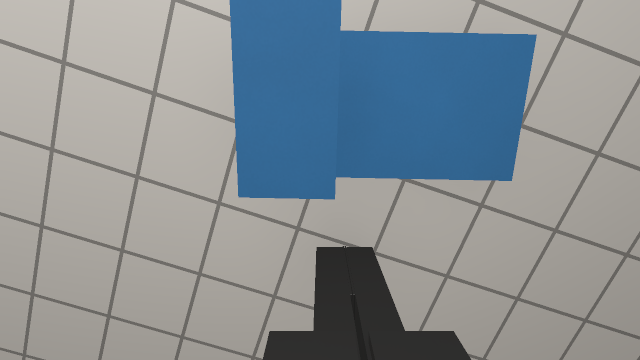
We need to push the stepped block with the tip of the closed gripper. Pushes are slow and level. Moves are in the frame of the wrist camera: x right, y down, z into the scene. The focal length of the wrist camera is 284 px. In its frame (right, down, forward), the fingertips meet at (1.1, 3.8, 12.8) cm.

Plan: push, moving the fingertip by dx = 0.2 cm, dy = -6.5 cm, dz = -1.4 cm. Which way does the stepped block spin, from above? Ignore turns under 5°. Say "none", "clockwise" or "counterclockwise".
none

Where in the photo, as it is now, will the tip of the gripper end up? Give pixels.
(352, 113)

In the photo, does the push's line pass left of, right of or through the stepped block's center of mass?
Through it
